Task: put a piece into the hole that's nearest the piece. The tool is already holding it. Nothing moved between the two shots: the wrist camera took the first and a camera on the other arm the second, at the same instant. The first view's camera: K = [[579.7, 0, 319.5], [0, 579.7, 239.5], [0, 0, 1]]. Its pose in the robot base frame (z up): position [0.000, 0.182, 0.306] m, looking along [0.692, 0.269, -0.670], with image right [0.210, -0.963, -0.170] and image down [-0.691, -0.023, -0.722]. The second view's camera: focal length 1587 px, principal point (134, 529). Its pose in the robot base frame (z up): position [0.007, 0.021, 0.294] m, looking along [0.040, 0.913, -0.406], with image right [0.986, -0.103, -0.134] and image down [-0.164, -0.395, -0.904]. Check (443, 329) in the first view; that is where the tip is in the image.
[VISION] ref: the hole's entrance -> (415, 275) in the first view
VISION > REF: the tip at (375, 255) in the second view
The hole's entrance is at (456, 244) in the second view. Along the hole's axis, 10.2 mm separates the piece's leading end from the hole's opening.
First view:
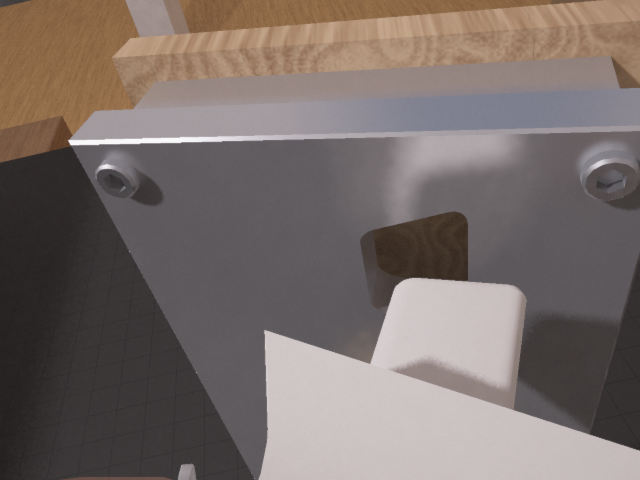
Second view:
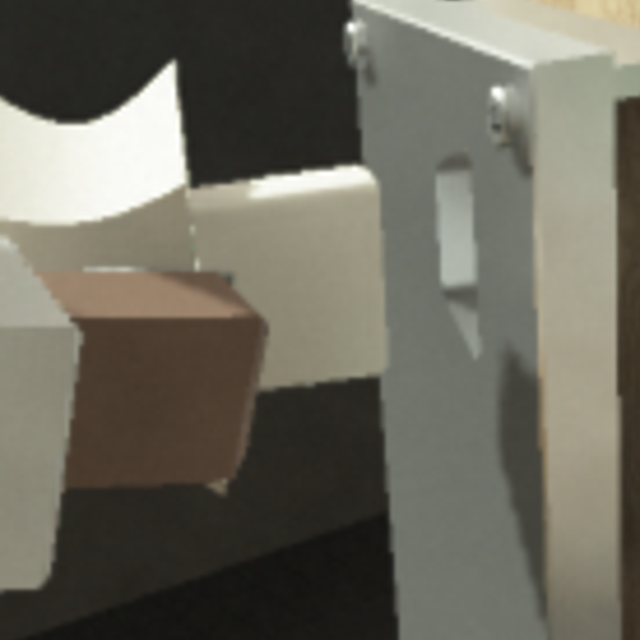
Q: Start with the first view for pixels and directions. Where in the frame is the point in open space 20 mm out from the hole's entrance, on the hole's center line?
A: (398, 404)
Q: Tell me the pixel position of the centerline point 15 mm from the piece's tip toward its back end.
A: (417, 442)
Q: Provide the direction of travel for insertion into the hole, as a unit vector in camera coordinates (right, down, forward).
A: [0.21, -0.69, 0.69]
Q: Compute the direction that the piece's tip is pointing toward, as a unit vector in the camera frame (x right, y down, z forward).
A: [0.32, -0.69, 0.65]
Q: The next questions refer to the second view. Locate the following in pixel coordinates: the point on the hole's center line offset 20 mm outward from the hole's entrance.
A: (279, 273)
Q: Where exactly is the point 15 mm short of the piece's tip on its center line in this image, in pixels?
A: (237, 273)
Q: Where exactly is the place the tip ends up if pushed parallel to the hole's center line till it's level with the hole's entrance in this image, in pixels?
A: (467, 240)
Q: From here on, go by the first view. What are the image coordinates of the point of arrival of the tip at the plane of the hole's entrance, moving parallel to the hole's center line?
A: (448, 268)
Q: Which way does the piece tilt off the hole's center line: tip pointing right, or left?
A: Right
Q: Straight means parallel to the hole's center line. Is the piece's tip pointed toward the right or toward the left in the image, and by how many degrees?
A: Toward the right, 7°
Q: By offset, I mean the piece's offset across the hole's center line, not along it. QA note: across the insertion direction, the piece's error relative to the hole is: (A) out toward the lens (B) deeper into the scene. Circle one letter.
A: A
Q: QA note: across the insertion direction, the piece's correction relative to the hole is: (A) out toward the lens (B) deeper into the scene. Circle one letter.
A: B
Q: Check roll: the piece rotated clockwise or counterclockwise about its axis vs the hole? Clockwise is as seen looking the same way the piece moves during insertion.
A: Clockwise
